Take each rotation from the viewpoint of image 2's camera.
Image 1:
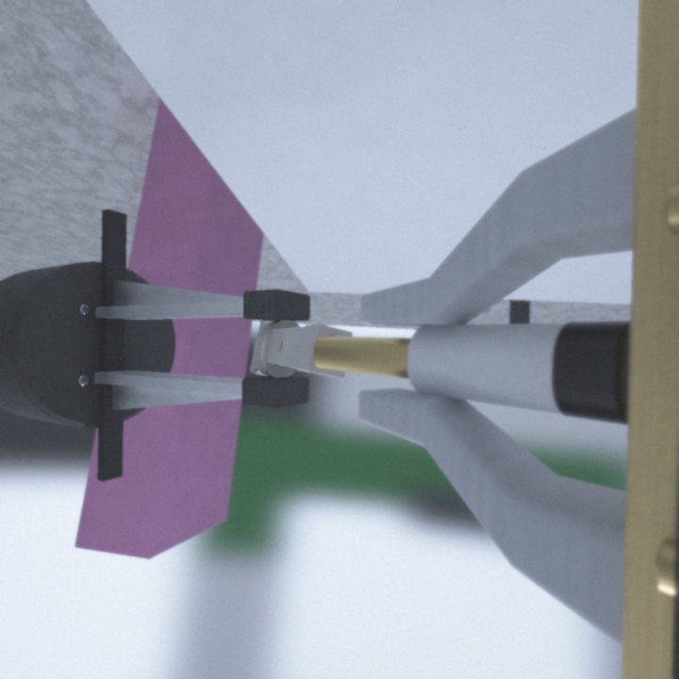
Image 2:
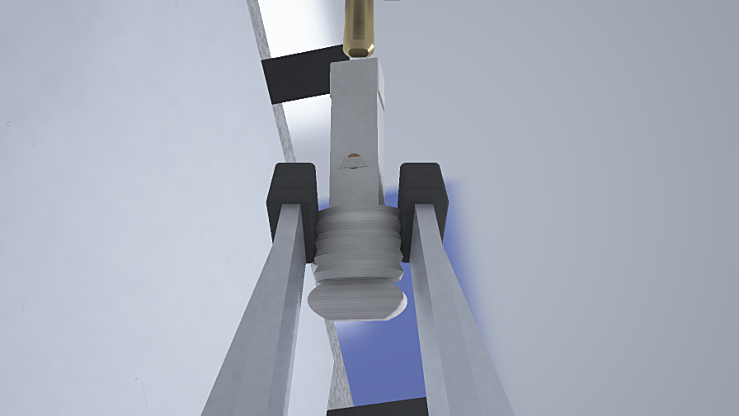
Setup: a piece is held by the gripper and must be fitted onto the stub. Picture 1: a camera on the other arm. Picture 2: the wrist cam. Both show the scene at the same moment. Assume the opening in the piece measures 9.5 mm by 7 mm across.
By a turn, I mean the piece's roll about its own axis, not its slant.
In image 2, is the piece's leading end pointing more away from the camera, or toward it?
Away
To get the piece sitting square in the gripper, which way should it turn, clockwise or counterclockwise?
Clockwise
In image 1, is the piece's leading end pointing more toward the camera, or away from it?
Toward
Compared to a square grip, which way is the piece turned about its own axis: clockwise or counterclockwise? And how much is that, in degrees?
Counterclockwise, 11°
